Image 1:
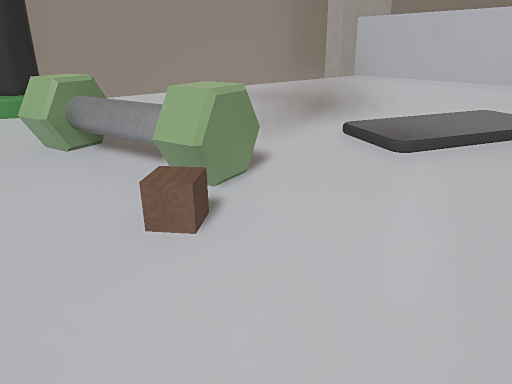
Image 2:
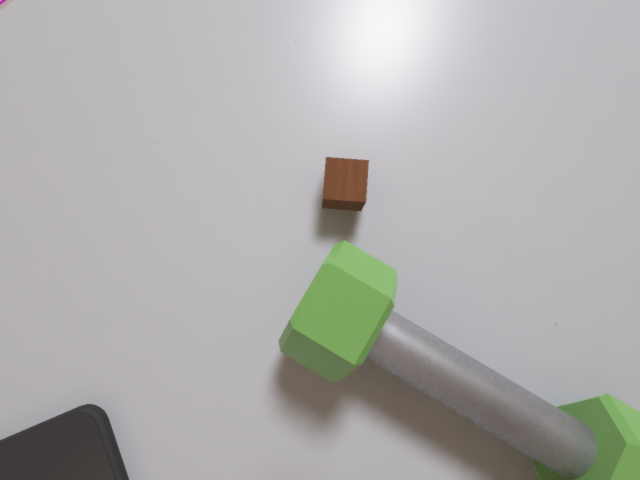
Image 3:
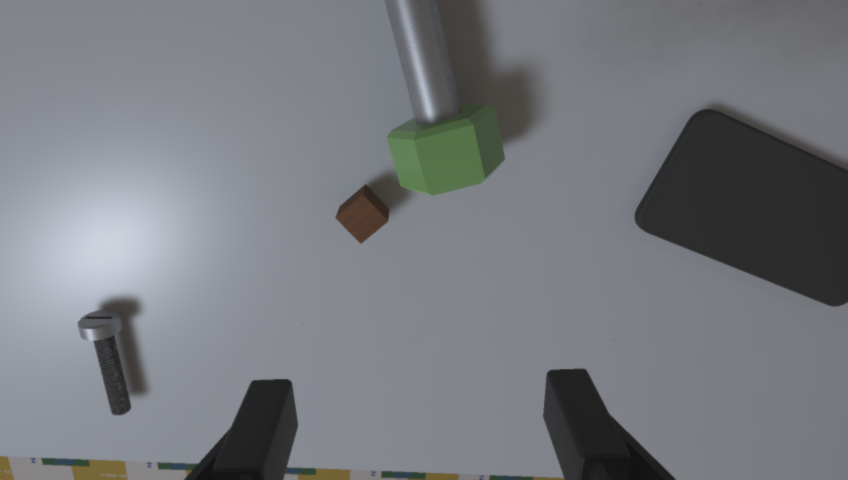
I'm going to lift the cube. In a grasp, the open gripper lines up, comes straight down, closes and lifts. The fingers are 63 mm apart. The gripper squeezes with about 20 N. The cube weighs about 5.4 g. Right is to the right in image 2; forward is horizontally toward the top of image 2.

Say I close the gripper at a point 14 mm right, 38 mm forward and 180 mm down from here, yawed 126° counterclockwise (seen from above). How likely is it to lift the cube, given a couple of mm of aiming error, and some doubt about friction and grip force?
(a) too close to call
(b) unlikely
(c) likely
c
